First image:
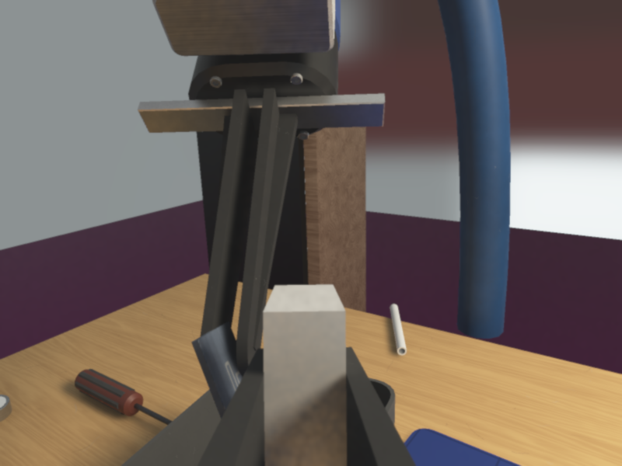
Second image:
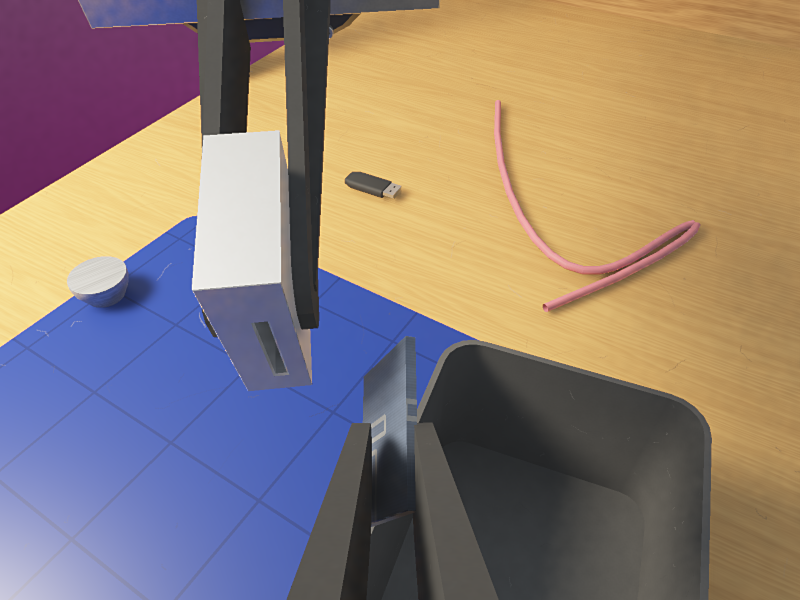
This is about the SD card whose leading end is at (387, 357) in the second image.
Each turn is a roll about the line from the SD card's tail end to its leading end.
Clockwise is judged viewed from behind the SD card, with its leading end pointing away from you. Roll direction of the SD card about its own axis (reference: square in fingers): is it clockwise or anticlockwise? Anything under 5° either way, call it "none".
Clockwise
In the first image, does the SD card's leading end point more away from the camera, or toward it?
Toward
